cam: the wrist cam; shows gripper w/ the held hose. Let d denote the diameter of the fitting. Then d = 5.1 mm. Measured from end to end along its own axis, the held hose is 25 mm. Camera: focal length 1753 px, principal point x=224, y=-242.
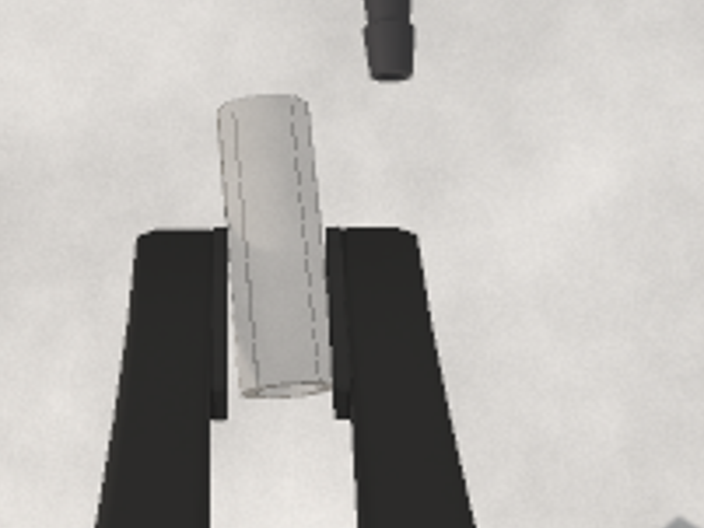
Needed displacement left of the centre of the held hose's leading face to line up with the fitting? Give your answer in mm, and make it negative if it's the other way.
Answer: -12.2

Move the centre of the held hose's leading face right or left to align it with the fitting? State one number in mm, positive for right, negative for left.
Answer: 12.2

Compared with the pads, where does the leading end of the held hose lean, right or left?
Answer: left

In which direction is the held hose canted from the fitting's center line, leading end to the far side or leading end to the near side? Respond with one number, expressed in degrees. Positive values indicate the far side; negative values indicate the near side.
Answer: 2

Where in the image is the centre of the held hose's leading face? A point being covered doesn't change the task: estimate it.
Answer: x=262, y=107

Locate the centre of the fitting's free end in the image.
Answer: x=391, y=76

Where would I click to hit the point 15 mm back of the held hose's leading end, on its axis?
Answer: x=277, y=269

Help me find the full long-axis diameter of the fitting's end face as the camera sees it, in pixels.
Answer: 42

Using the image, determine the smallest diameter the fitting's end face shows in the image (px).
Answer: 12

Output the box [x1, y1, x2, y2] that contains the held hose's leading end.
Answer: [216, 92, 307, 121]

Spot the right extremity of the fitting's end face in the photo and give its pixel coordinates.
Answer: x=412, y=75

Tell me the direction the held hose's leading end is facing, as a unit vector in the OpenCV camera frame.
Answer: [-0.08, -0.88, 0.47]

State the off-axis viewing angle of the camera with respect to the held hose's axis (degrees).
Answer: 73

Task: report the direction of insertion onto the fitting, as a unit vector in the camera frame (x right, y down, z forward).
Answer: [0.00, -0.90, 0.44]

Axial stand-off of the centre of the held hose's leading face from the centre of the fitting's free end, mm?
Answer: 2.9 mm

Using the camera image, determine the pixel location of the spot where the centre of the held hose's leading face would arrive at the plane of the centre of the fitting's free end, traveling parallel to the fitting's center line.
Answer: x=261, y=77

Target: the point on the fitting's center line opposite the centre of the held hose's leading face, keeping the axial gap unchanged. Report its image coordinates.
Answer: x=392, y=106
